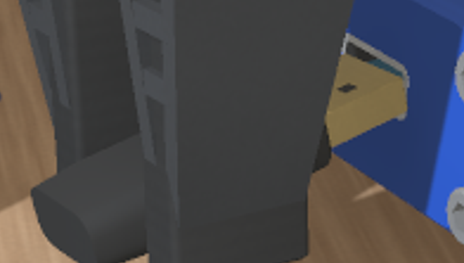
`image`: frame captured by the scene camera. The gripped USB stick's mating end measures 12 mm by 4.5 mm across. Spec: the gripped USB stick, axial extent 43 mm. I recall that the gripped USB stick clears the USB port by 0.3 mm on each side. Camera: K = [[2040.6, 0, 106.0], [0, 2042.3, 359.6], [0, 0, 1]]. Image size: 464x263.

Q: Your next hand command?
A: Tilt the gripped USB stick's rear end 11° toward the top of the picture and 2° nearer to the camera, pivoting on its tip. Twist it 4° clockwise, as seen from its rear end. Shift the gripped USB stick 0.7 mm toward the top of the picture and 1.7 mm further from the camera. Then slide it straight in.
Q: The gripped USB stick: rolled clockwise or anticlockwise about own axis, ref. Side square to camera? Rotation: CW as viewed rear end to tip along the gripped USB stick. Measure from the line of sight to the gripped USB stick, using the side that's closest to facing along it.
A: Clockwise
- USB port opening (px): [373, 76]
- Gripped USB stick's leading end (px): [376, 81]
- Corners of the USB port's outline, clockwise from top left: [346, 39], [404, 73], [402, 114], [345, 78]
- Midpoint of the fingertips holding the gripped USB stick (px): [179, 230]
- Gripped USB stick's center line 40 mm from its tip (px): [89, 217]
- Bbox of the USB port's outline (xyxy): [345, 39, 404, 114]
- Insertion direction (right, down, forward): [0.90, -0.24, 0.37]
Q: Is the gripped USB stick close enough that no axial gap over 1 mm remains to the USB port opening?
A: Yes
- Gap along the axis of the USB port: 0.8 mm
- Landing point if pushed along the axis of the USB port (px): [382, 80]
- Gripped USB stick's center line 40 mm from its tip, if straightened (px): [73, 148]
